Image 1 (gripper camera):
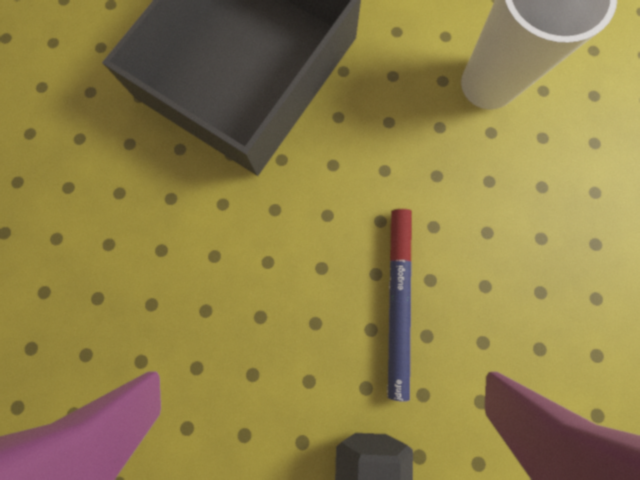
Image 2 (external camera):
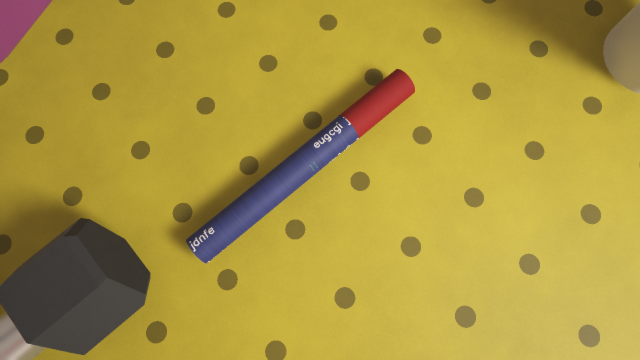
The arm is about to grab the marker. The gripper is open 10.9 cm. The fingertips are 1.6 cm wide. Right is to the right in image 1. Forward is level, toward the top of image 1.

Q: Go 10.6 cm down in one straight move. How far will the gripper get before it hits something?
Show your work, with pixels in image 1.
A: Path of the gripper's tip: (322, 392) to (322, 350)
Height above the table: 16.0 cm to 5.4 cm
Nothing is in the way.
Answer: All the way
